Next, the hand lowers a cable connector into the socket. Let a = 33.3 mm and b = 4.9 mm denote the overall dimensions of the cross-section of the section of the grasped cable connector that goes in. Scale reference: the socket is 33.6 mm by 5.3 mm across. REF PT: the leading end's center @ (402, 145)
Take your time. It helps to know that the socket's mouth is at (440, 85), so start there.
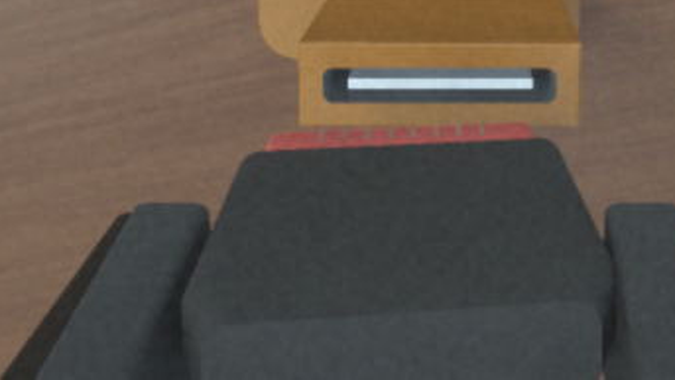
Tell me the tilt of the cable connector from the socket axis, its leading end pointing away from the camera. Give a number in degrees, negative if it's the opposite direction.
2.1

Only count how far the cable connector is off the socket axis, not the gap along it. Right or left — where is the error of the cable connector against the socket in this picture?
Left

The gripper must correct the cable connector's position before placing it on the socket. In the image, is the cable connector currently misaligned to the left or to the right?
To the left

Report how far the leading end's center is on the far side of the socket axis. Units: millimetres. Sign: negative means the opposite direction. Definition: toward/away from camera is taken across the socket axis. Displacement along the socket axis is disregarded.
3.4

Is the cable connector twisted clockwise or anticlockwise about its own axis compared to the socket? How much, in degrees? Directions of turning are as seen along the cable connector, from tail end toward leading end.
0.6° anticlockwise

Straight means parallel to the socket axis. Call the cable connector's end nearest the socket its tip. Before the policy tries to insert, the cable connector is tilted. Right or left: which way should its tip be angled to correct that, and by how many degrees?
Right, 4.9 degrees

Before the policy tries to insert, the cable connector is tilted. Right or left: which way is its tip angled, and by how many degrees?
Left, 4.9 degrees

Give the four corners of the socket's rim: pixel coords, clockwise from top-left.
(322, 67), (557, 68), (556, 103), (322, 103)

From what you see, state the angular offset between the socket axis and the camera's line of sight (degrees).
20.8

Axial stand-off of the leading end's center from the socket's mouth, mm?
13.4 mm
